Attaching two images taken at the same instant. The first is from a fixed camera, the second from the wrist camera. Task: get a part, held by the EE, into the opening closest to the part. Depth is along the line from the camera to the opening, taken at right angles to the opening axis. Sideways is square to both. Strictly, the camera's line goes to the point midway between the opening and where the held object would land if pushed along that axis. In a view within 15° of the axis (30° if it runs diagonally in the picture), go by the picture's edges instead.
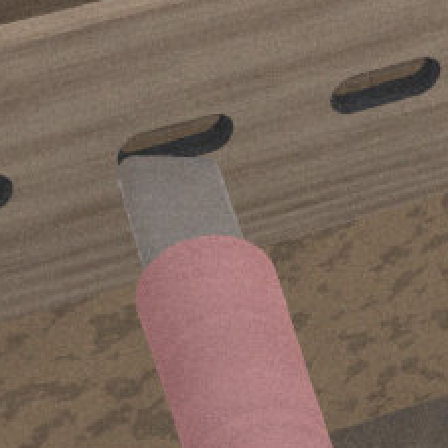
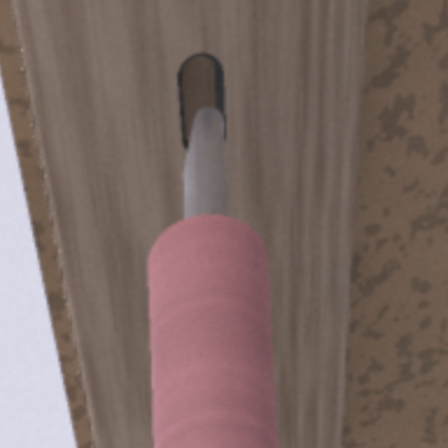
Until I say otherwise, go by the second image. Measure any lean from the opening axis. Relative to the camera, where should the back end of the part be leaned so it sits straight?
Toward the camera

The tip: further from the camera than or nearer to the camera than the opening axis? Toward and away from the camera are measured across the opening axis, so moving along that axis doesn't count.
further

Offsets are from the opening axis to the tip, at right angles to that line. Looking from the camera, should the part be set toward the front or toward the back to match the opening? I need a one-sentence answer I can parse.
It should be set toward the front.

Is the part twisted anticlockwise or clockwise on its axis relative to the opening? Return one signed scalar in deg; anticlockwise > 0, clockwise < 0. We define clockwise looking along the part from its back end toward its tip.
-12

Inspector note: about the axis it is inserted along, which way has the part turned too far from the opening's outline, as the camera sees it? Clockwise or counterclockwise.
clockwise

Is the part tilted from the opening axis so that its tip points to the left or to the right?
right

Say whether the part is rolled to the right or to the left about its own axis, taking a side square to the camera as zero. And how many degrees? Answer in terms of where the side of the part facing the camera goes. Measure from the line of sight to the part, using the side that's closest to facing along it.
12 degrees right
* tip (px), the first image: [166, 169]
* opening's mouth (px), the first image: [175, 143]
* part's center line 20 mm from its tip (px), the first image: [210, 303]
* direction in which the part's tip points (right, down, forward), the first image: [-0.24, -0.46, 0.85]
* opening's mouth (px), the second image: [202, 107]
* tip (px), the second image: [202, 145]
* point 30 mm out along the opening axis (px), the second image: [281, 261]
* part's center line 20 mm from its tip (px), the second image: [208, 279]
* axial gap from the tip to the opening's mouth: 3.7 mm
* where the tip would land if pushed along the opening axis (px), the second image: [195, 129]
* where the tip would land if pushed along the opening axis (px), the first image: [152, 141]
